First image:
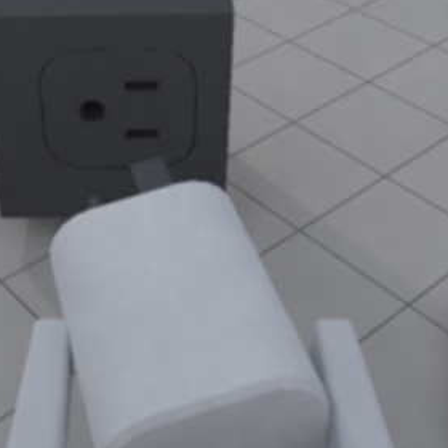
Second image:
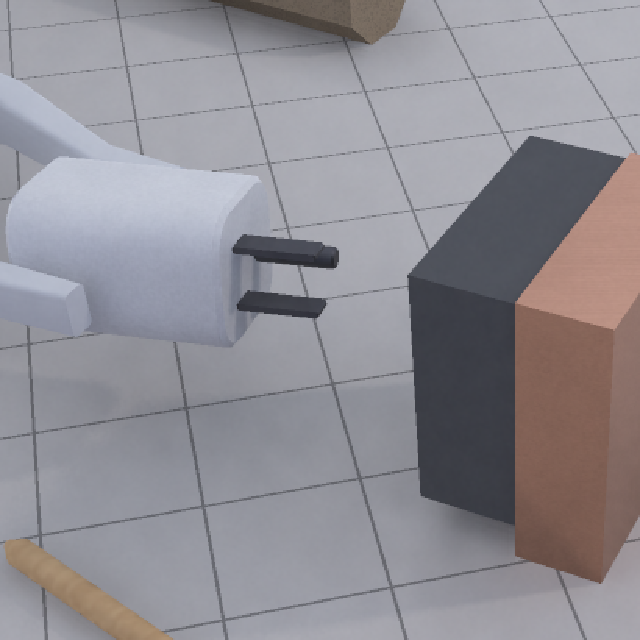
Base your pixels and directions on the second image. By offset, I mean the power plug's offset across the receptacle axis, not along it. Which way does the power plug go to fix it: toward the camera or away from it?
Away from the camera, 2.7 mm.
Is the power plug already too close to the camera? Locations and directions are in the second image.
Yes
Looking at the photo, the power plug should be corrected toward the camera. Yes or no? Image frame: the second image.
No
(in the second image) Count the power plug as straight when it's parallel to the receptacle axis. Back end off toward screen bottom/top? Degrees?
Toward screen bottom, 9.0°
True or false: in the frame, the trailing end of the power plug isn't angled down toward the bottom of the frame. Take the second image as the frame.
False
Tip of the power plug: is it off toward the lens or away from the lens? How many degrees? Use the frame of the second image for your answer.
Away from the lens, 10.4°
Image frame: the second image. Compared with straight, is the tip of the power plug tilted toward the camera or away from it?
The tip is tilted 10.4° away from the camera.
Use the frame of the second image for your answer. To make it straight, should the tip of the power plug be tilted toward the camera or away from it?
The tip should be tilted 10.4° toward the camera.
